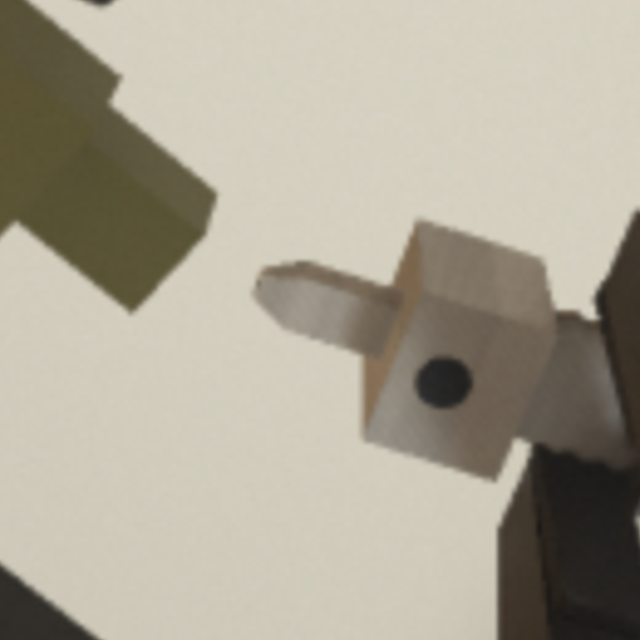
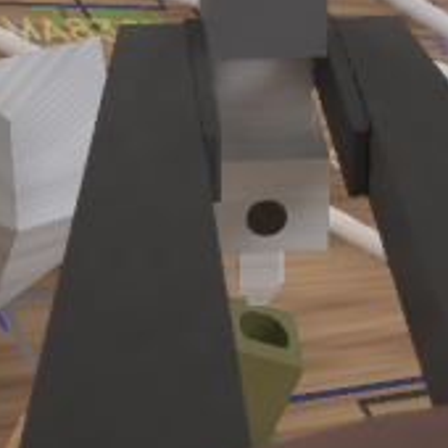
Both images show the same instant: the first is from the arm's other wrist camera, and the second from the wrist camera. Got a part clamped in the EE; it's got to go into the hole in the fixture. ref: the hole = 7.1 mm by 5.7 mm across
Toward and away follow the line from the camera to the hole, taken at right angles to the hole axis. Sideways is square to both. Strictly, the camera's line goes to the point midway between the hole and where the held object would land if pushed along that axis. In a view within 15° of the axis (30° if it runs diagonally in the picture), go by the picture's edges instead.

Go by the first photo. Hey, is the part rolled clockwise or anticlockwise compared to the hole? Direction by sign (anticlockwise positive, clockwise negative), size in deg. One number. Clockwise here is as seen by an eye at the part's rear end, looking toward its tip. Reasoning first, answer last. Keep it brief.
Across its tip, its midline runs from (253, 296) to (263, 269)
Matched to the hole, that would run from (253, 296) to (263, 269)
So it's rolled about 0°
Answer: 0
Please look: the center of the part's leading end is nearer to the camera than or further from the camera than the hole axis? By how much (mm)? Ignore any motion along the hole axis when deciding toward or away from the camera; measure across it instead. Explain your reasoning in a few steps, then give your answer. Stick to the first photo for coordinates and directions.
The first photo: tip at (258, 282), hole at (176, 252)
The second photo: tip at (257, 301), hole at (264, 330)
Let g be the gap along the axis, d the offset away from the first photo's camera, and s the offset downward in the first photo
s ≈ -2.4 mm
In the first photo it looks 7.4 mm out along the axis: 0.99 g - 0.17 d = 7.4
In the second photo it looks 2.6 mm out along the axis: 0.81 g + 0.58 d + 0.01 s = 2.6
Solving: g = 6.7 mm, d = -4.8 mm
Answer: Nearer, 4.8 mm
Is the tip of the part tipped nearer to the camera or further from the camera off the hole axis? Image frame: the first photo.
Further
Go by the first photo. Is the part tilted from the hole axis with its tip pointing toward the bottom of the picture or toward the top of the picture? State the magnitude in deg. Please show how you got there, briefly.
Tip at (258, 282)
30 mm back along its center line: (570, 383)
If it were straight, that would be at (508, 485)
The difference has a component of 117.6 px toward the top of the picture
At about 11.2 px/mm, that's 117.6 / 11.2 = 10.5 mm
Its rear end leans asin(10.5 / 30) = 20° that way, so its tip points toward the bottom of the picture
Answer: Down, 20°
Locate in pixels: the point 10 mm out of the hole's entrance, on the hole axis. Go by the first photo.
(260, 320)
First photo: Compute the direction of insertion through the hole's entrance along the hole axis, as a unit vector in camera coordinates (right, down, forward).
[-0.74, -0.65, -0.15]
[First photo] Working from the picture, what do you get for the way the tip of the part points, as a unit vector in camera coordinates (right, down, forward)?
[-0.93, -0.33, -0.14]
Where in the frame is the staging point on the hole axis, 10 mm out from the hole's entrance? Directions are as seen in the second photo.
(293, 271)
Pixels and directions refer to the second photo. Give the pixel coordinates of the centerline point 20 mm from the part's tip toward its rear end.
(259, 162)
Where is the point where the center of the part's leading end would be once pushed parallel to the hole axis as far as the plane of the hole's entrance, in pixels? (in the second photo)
(238, 341)
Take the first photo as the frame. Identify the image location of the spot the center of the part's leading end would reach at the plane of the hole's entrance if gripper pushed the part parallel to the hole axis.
(200, 236)
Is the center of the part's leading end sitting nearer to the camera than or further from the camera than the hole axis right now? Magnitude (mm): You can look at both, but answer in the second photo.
Nearer, 4.7 mm
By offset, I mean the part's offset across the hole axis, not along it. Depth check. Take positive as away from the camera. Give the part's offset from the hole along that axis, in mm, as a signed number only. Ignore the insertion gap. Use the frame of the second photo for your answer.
-4.7
